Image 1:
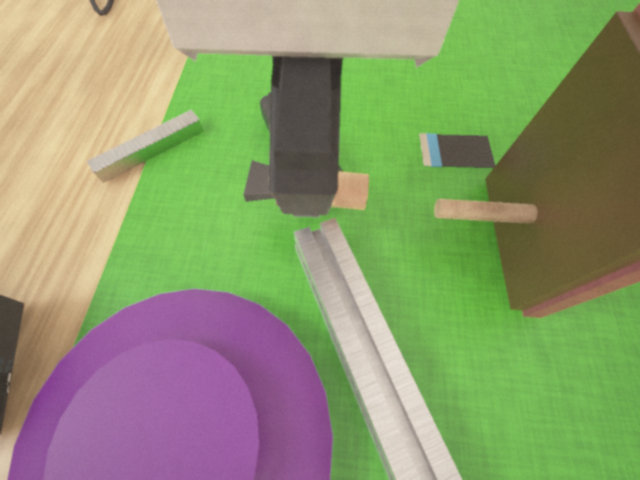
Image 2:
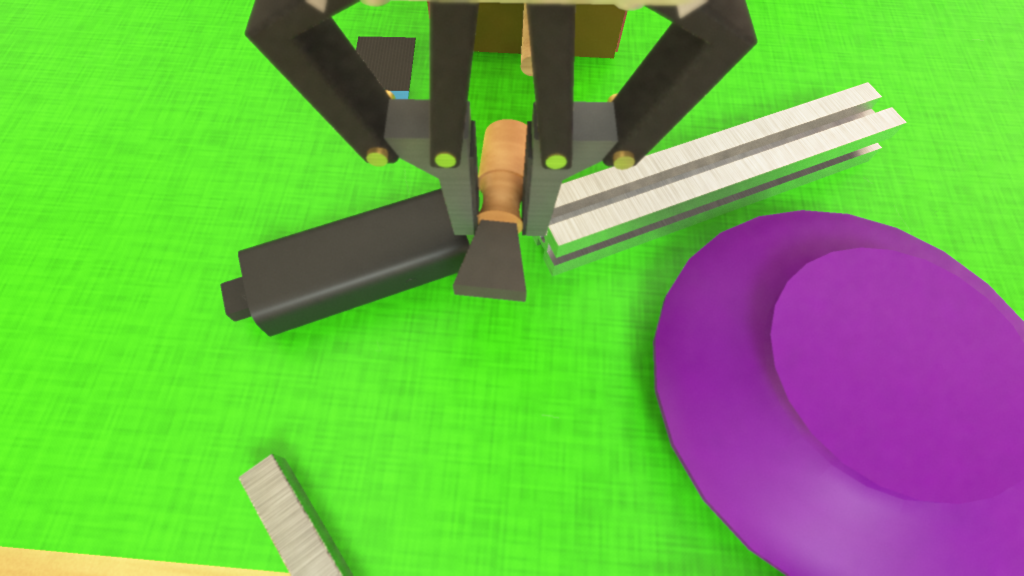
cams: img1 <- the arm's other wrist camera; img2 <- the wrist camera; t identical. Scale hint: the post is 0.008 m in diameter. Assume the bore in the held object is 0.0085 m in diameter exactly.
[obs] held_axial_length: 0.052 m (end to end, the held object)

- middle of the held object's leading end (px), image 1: (366, 192)
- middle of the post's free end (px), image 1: (437, 208)
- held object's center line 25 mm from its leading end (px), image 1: (309, 186)
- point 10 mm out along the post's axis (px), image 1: (413, 206)
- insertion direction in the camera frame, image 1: [1.00, 0.07, -0.03]
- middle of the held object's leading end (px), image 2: (510, 136)
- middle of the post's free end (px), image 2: (532, 66)
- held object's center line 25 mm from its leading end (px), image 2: (501, 206)
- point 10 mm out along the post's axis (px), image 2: (531, 88)
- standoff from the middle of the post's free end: 30 mm
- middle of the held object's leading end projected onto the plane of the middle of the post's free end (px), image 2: (514, 65)
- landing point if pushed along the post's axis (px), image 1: (436, 196)
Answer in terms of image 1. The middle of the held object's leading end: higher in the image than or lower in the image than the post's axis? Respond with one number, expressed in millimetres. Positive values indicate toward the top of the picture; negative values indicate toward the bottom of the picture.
5
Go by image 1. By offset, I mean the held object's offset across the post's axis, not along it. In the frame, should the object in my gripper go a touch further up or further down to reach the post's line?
down
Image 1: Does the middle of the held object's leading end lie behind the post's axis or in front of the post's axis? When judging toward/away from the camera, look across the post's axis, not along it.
behind
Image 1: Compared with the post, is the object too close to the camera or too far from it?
Too far
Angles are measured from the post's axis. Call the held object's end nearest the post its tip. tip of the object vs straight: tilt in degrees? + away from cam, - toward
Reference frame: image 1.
-2°
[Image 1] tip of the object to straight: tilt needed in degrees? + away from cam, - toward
+2°
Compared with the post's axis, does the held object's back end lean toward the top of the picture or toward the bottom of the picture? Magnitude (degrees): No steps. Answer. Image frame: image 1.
up, 2°
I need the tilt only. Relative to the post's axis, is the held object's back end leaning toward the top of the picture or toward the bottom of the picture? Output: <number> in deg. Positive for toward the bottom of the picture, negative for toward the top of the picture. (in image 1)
-2
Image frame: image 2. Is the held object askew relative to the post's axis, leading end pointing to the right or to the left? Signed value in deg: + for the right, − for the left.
3
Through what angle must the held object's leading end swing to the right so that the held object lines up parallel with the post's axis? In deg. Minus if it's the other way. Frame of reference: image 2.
-3
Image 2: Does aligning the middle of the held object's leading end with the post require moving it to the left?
no
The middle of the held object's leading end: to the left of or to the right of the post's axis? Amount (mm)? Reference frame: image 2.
left, 6 mm
